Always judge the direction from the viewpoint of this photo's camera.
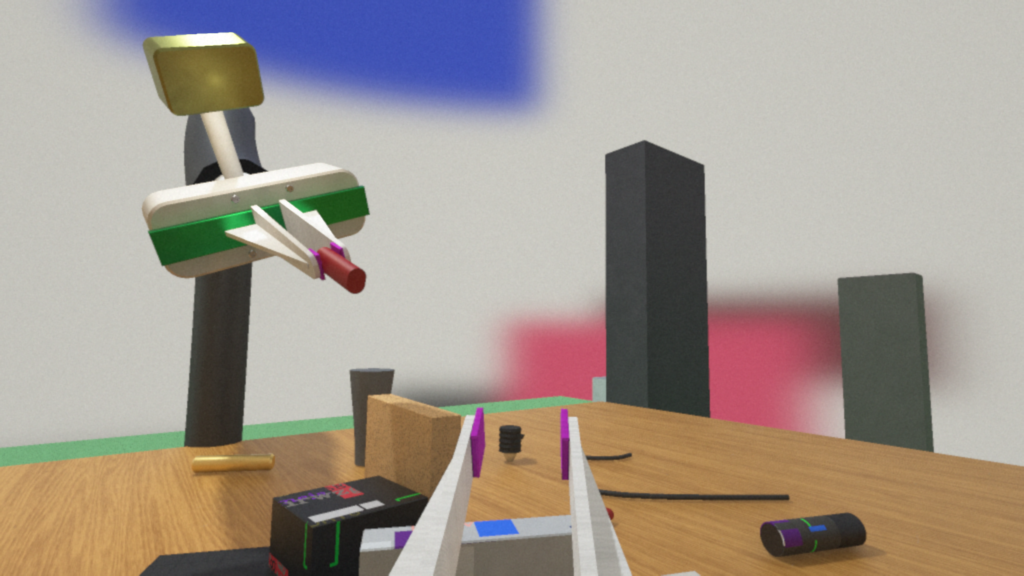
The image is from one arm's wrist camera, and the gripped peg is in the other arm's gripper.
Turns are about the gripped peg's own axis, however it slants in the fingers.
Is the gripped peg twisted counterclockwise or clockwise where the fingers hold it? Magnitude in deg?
20° clockwise
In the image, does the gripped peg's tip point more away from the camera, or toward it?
Toward
